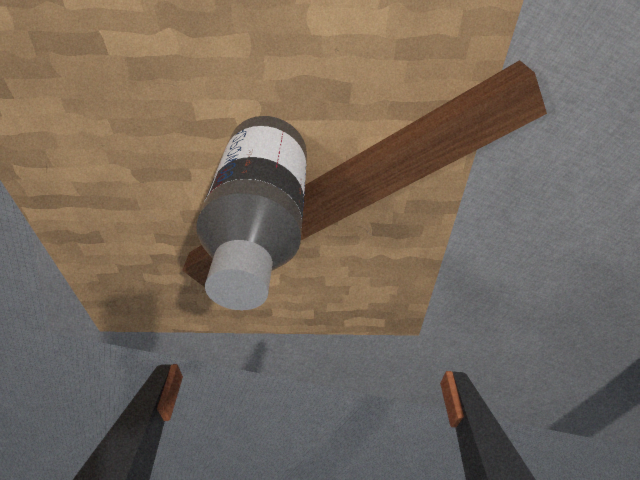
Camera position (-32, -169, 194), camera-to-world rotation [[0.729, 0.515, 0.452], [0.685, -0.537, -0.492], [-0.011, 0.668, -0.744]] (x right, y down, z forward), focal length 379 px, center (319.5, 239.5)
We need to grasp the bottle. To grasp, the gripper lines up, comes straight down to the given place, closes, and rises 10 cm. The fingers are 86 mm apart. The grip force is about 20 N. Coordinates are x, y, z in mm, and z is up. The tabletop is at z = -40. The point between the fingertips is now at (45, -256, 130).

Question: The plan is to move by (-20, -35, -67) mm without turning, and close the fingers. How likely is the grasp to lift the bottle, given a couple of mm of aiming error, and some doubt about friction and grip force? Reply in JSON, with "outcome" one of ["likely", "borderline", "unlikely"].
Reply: {"outcome": "likely"}

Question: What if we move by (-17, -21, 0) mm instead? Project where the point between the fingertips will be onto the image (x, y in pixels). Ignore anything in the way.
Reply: (232, 378)

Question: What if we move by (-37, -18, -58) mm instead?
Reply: (221, 229)

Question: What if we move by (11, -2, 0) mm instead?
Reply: (331, 386)

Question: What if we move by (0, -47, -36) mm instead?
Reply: (244, 337)

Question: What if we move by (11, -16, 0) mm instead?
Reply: (304, 399)

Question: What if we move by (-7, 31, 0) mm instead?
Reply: (368, 322)

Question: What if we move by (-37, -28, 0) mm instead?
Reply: (168, 364)

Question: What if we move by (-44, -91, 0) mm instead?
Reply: (73, 416)
